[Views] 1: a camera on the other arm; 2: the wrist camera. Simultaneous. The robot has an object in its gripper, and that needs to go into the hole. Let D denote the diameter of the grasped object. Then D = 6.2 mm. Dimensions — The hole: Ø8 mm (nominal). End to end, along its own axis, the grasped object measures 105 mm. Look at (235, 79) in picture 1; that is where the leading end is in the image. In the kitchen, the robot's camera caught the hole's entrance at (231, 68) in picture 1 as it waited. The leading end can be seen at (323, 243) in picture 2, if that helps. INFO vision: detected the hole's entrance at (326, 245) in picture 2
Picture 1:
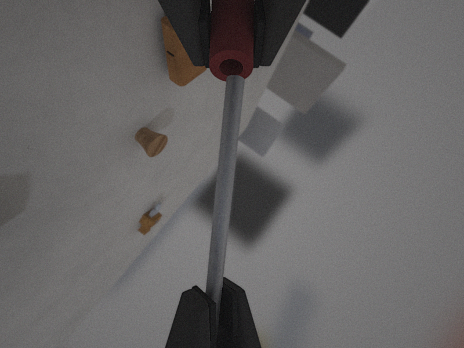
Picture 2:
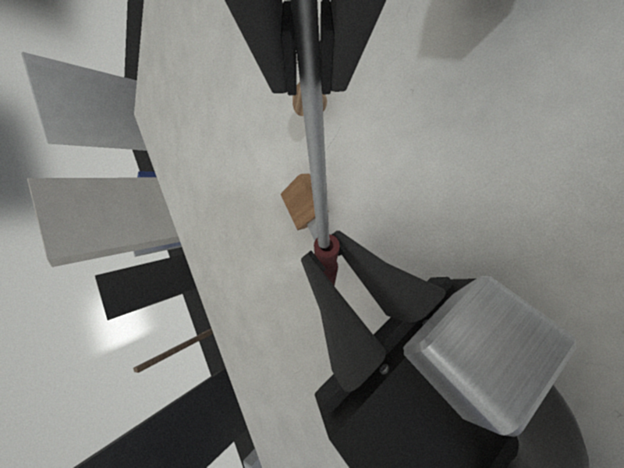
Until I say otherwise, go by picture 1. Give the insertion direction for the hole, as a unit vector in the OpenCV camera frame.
[0.02, -1.00, 0.09]
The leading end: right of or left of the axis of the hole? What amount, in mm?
2 mm right
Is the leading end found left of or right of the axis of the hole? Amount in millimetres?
2 mm right
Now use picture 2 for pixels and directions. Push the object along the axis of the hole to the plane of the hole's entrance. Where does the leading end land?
(323, 246)
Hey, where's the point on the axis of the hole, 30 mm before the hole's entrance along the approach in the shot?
(327, 216)
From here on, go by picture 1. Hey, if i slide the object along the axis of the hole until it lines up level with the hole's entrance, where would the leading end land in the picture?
(235, 69)
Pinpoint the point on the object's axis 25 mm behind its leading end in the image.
(227, 154)
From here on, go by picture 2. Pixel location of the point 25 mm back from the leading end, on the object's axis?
(321, 211)
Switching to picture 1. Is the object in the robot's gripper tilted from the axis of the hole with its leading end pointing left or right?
right
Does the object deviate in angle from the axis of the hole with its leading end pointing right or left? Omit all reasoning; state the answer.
right
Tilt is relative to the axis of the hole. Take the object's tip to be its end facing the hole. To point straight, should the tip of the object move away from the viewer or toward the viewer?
away
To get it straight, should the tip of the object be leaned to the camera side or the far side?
Lean it 11° to the far side.
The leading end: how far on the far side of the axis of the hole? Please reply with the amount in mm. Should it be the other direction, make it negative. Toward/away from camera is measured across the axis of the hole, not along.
0
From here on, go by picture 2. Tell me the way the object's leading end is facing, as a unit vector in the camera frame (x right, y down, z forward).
[0.09, 0.65, 0.76]
